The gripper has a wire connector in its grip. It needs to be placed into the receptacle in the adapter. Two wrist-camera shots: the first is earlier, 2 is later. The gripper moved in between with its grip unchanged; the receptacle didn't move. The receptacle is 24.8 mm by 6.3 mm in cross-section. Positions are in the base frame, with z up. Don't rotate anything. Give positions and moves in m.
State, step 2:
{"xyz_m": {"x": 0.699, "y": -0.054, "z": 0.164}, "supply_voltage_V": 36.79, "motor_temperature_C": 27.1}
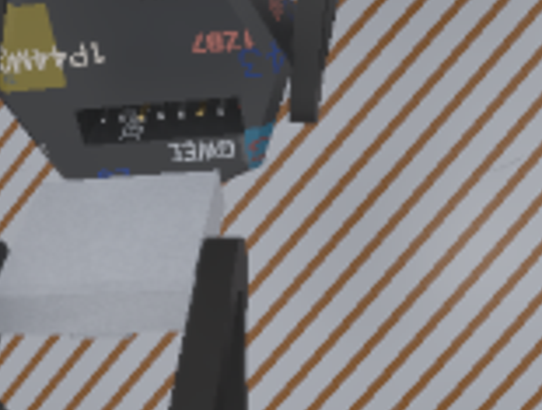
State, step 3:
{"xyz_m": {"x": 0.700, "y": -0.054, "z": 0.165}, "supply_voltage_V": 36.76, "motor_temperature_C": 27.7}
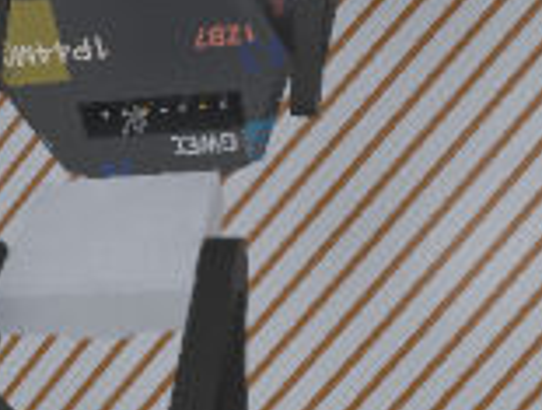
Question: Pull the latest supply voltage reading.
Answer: 36.76 V
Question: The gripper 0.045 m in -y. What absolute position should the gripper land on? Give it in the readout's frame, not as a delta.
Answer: {"x": 0.700, "y": -0.099, "z": 0.165}
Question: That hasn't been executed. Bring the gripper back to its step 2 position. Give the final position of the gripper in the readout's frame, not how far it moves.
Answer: {"x": 0.699, "y": -0.054, "z": 0.164}
